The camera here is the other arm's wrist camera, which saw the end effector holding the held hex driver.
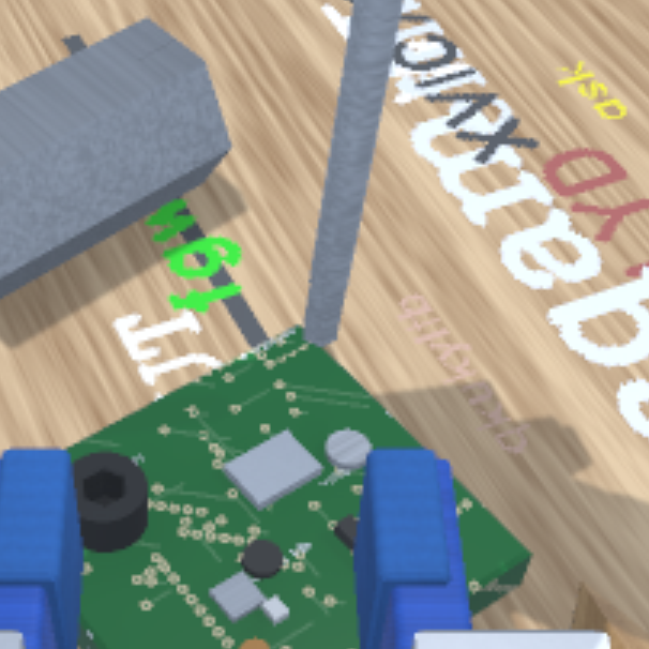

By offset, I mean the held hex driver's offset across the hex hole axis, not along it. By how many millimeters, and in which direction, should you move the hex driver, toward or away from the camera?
21.4 mm toward the camera

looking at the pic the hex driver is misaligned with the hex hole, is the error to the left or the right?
to the right

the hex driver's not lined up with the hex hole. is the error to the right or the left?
to the right

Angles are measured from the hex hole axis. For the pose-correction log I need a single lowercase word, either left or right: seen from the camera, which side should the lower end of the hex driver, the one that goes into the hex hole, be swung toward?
right

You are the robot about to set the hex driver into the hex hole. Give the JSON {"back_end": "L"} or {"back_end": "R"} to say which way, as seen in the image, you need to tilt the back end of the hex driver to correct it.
{"back_end": "L"}

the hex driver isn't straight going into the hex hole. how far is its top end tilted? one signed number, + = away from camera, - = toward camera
-3°
